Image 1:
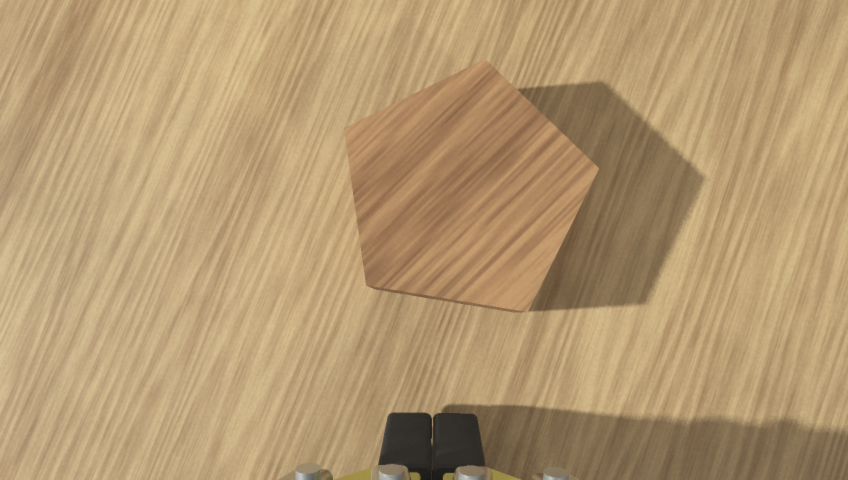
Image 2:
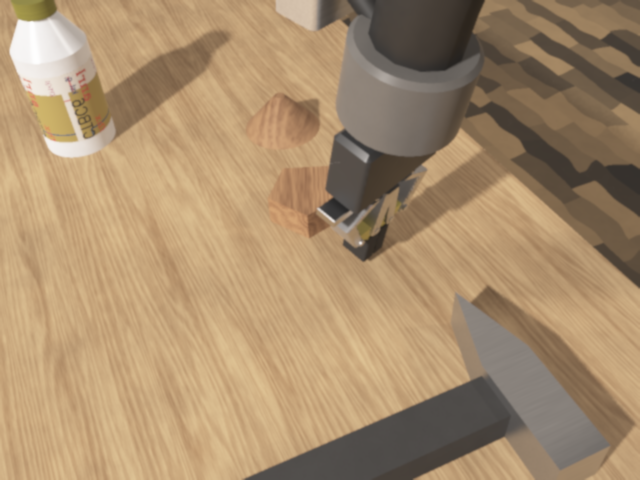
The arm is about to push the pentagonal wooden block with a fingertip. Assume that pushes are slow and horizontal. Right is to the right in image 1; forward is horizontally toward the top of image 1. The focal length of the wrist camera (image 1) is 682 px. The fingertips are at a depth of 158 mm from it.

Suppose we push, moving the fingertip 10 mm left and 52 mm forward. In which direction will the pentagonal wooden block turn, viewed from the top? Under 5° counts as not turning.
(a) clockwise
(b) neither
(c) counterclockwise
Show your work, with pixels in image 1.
The push goes from (431, 455) to (391, 231).
In image 1, it goes mostly up.
The center of mass is at (462, 198).
The push's line passes left of the center of mass.
Pushing up, left of the center of mass, turns it clockwise.
Answer: a
